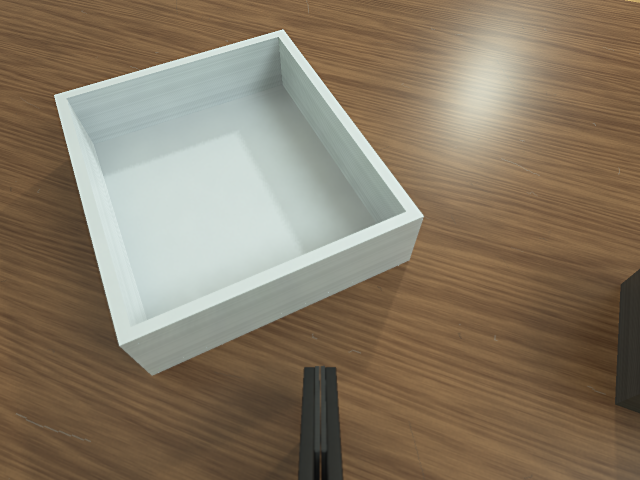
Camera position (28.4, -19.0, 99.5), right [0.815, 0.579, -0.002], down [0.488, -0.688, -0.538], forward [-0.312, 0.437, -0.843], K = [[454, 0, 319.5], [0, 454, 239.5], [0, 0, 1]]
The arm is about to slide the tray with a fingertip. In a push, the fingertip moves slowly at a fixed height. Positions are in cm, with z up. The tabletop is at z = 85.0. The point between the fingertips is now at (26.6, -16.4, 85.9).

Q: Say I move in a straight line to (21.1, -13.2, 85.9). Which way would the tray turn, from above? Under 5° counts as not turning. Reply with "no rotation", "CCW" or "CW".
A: no rotation
